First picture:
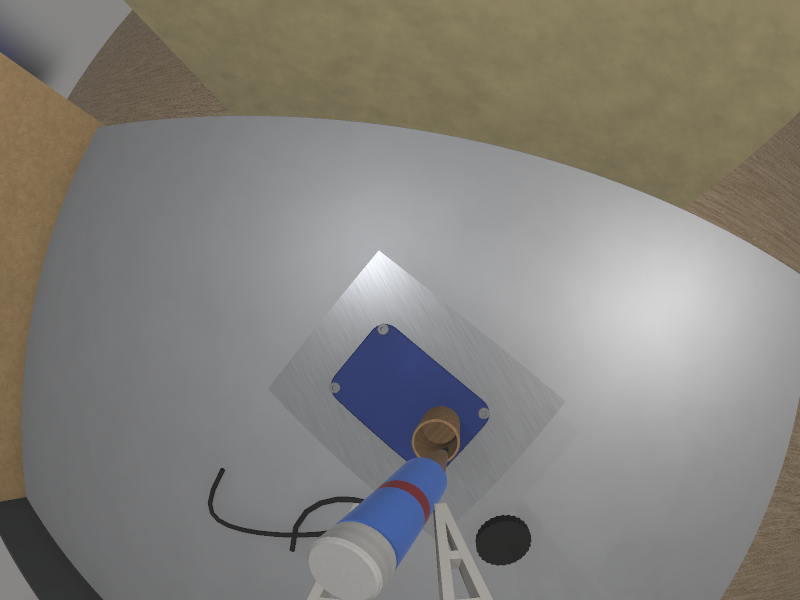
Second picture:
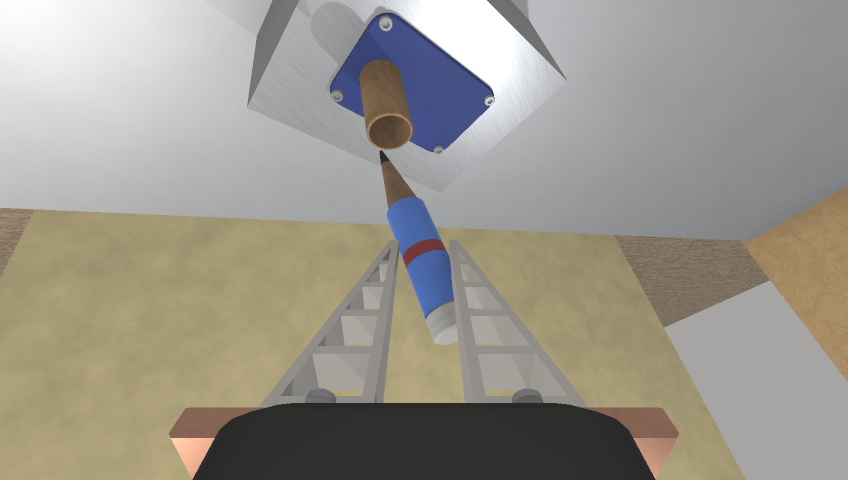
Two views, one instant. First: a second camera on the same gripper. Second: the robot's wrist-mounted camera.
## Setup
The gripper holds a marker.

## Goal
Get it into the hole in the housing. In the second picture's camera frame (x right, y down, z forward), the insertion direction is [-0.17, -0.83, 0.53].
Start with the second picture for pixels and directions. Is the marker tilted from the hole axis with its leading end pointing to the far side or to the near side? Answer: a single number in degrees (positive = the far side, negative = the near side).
1
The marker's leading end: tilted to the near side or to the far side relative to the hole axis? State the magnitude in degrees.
Far side, 1°
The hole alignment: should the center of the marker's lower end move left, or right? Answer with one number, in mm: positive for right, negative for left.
5.8
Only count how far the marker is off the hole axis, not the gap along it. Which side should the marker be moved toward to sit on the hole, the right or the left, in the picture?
right
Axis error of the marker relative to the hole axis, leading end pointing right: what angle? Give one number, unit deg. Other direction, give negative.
-10
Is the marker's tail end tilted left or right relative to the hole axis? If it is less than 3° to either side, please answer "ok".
Right
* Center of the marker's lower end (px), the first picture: (446, 448)
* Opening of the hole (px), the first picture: (435, 442)
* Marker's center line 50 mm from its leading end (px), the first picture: (411, 493)
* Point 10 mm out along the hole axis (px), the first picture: (434, 448)
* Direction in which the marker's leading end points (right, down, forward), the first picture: [0.34, 0.12, 0.93]
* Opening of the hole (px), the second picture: (390, 132)
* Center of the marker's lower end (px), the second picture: (380, 151)
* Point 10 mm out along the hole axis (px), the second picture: (392, 147)
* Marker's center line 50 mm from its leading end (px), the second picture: (415, 233)
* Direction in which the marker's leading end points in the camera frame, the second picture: [-0.34, -0.78, 0.53]
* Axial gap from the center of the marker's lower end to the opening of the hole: 11.9 mm
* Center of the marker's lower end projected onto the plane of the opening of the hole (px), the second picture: (378, 134)
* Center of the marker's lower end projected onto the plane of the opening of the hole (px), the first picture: (447, 442)
